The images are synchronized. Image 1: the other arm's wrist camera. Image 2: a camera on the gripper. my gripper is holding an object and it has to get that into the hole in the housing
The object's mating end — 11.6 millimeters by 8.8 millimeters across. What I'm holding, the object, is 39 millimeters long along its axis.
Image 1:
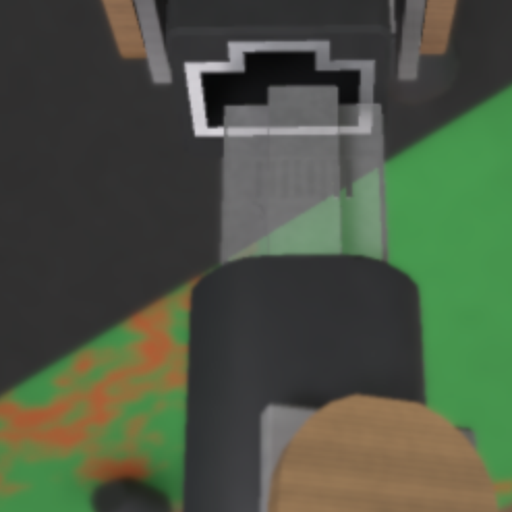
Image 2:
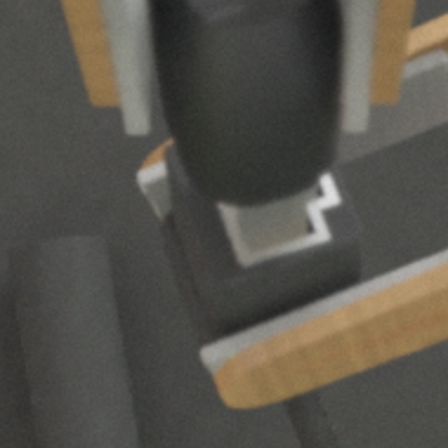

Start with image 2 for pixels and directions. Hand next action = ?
Move the object 0.9 mm right and 2.0 mm away from the camera. Then slide it straight in.
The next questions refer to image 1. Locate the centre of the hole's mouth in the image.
(281, 99)
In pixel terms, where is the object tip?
(303, 129)
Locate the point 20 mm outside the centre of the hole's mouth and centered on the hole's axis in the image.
(281, 331)
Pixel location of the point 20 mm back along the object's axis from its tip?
(306, 363)
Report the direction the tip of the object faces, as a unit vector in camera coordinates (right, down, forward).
[-0.02, -0.88, 0.48]
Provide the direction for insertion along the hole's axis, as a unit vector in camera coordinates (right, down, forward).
[-0.02, -0.88, 0.48]
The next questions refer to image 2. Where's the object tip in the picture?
(253, 202)
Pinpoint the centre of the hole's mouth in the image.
(262, 191)
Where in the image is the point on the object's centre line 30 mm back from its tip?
(245, 25)
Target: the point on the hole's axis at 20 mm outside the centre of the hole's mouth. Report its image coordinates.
(259, 82)
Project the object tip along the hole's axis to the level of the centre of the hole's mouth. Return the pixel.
(254, 210)
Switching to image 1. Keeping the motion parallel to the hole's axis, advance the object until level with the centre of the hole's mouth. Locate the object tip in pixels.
(303, 110)
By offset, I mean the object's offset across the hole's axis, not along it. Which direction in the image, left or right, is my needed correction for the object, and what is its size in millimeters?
Left, 1.7 mm
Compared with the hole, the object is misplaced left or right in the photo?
Right
